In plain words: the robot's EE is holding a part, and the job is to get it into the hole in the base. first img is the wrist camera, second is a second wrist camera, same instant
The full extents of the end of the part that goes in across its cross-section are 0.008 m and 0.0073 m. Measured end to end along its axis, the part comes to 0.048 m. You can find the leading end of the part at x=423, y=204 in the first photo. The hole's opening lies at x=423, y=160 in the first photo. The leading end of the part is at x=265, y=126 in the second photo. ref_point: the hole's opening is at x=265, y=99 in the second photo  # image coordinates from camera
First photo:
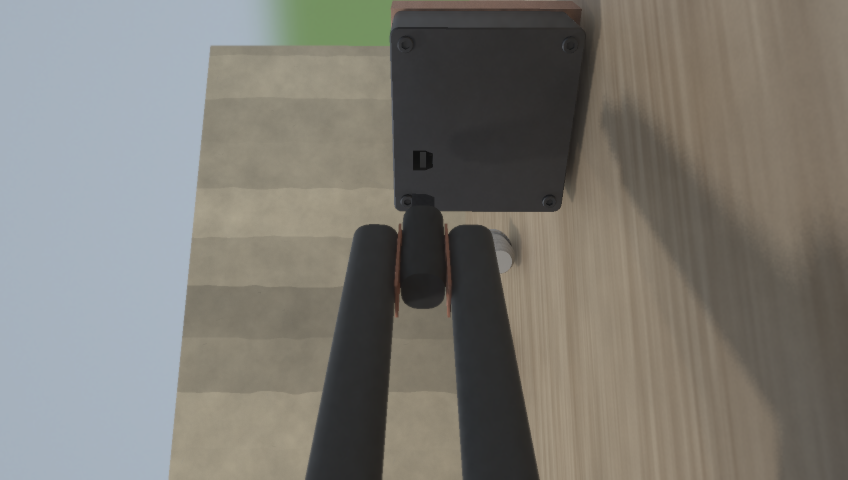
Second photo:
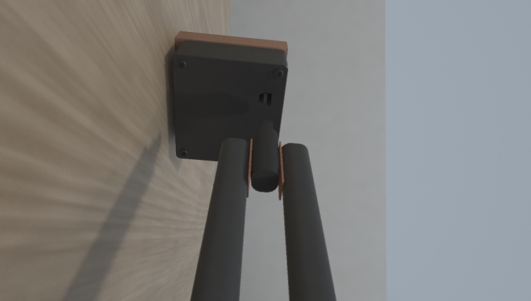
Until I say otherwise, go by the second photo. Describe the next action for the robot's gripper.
It's lined up and straight, so slide it straight in.
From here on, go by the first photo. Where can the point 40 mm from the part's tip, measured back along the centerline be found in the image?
x=422, y=273
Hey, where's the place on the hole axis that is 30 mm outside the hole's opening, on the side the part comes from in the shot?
x=423, y=196
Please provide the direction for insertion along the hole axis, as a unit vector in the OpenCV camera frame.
[0.00, -0.53, 0.85]
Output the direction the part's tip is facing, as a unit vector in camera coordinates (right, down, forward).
[0.00, -0.53, 0.85]
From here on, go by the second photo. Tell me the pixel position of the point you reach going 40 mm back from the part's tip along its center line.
x=264, y=169
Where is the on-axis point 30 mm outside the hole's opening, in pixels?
x=265, y=121
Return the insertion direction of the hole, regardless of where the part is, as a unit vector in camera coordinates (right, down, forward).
[0.00, -0.53, 0.85]
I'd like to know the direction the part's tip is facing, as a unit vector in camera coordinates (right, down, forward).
[0.00, -0.53, 0.85]
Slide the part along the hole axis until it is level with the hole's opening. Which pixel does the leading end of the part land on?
x=265, y=99
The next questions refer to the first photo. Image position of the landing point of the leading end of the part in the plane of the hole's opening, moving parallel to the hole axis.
x=423, y=160
